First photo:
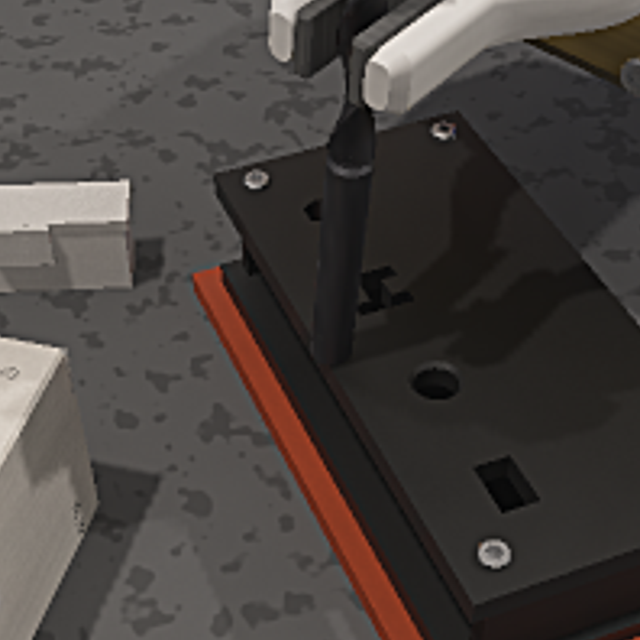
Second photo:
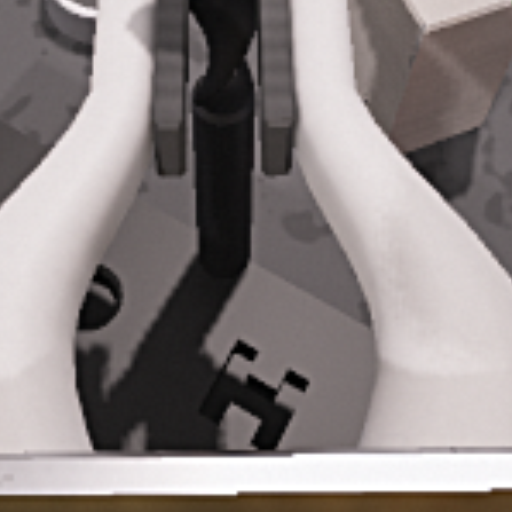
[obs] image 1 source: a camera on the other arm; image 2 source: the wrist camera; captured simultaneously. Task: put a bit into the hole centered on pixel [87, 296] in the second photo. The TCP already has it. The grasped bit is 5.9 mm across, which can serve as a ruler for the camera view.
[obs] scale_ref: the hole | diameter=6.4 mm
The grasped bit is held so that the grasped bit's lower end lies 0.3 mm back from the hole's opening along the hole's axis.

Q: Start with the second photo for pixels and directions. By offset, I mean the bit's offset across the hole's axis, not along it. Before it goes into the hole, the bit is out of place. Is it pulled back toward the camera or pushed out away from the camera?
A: Pushed out

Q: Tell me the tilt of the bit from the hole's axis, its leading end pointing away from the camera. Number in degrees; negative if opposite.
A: 0

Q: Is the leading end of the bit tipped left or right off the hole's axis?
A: right

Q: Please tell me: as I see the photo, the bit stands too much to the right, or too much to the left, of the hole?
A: Too much to the right

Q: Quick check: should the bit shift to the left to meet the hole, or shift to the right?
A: It should shift to the left.
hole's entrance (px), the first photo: [436, 380]
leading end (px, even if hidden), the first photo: [330, 352]
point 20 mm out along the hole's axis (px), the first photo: [448, 266]
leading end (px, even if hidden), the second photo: [224, 255]
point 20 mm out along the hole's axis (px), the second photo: [84, 209]
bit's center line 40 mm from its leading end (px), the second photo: [223, 52]
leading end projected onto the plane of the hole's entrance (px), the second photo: [224, 256]
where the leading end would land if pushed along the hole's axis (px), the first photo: [330, 354]

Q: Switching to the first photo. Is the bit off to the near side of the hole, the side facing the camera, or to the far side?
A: far

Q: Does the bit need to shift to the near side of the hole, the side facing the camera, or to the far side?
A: near

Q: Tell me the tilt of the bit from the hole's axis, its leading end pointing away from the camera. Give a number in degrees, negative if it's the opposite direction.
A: 2

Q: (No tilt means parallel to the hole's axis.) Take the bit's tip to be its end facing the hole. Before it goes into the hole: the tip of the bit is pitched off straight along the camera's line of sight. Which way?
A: Away from the lens
